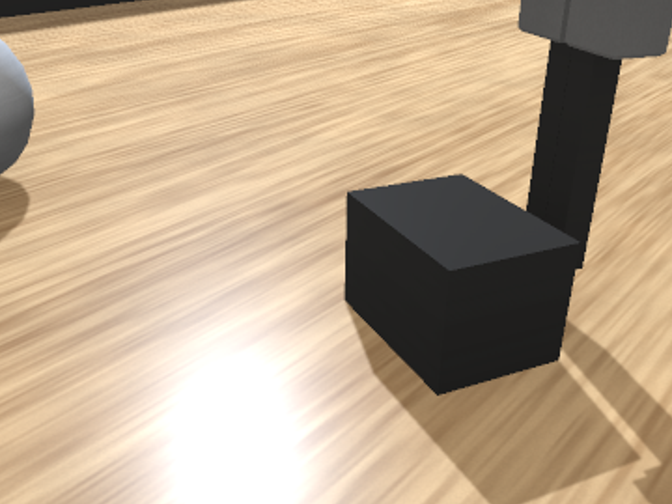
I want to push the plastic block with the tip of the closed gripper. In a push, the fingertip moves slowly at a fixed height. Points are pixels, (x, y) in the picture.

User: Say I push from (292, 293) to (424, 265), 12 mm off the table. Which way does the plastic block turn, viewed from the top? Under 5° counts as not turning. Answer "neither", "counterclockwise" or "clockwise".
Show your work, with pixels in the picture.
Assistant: In the picture, it goes mostly right.
The center of mass is at (450, 274). Projected to the push's height, it's at (448, 294).
The push's line passes above the center of mass.
Pushing right, above the center of mass, turns it clockwise.
Answer: clockwise
